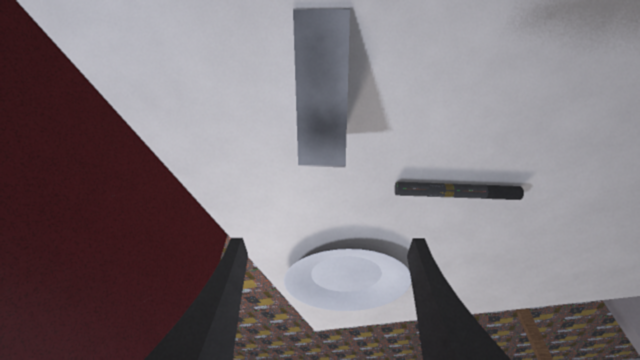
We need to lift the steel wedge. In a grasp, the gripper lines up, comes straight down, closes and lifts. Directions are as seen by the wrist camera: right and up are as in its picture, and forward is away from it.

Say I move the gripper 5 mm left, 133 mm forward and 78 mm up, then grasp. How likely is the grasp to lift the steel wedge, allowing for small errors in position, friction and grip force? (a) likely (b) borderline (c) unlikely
a

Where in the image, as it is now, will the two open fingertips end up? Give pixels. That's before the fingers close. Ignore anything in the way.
(279, 117) and (356, 117)

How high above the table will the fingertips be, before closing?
31 mm

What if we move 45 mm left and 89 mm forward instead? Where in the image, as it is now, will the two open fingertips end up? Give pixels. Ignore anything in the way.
(212, 217) and (304, 217)

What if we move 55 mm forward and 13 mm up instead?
(269, 201) and (381, 201)

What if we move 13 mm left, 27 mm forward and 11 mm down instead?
(232, 256) and (365, 257)
